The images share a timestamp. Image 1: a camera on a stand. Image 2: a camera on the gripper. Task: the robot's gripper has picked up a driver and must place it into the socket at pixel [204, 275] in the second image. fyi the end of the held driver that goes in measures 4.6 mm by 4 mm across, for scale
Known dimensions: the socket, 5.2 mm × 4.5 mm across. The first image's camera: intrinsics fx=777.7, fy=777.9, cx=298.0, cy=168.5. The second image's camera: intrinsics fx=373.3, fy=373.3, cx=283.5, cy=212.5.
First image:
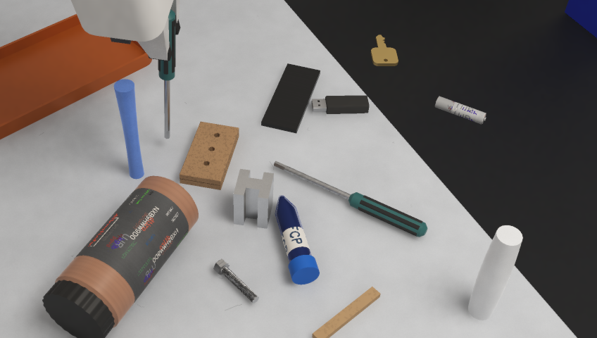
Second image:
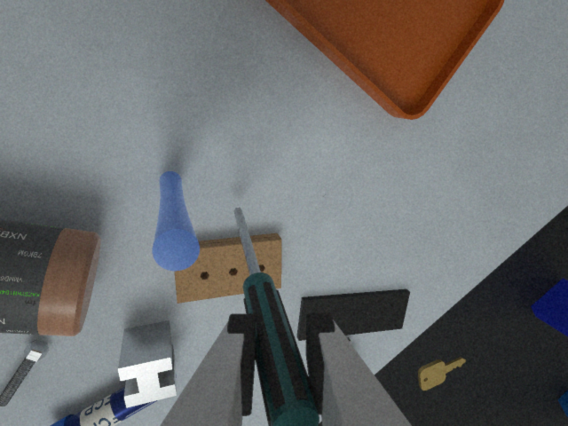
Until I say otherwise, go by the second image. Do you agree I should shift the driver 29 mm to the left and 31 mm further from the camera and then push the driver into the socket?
Not yet. Tilt the driver's rear end 6° to the right and 4° nearer to the camera, pivoting on its tip. Twist it 3° clockwise, as seen from its rear end. Then make that move, and push it straight in.
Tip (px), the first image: (167, 137)
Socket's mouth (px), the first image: (206, 163)
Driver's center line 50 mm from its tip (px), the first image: (167, 94)
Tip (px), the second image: (238, 210)
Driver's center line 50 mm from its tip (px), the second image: (250, 257)
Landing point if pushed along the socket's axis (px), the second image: (237, 209)
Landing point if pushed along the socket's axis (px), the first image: (167, 138)
